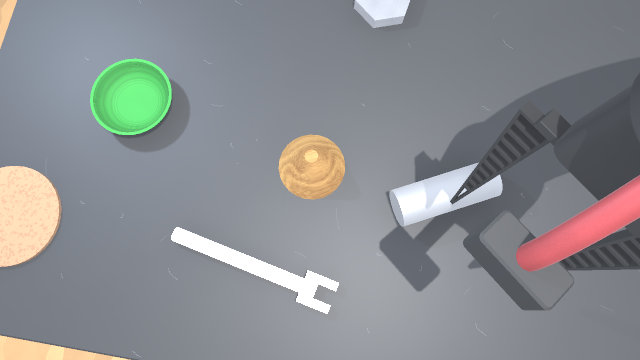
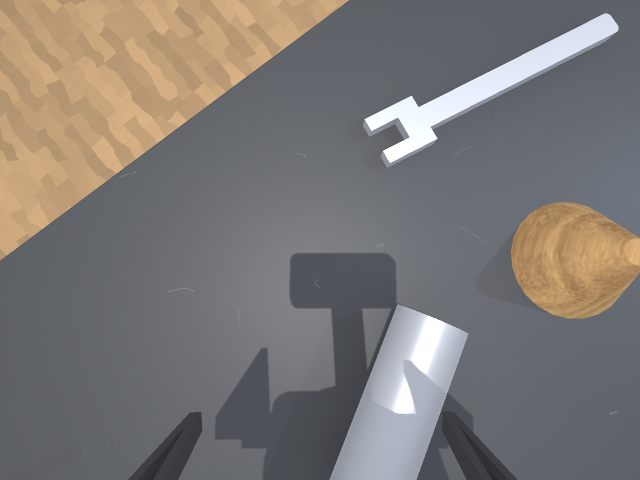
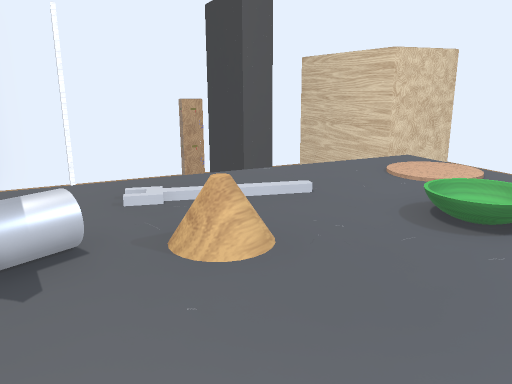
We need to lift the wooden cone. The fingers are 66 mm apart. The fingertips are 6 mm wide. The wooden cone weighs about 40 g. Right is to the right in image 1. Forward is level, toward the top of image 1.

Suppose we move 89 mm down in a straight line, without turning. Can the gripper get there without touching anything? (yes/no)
no
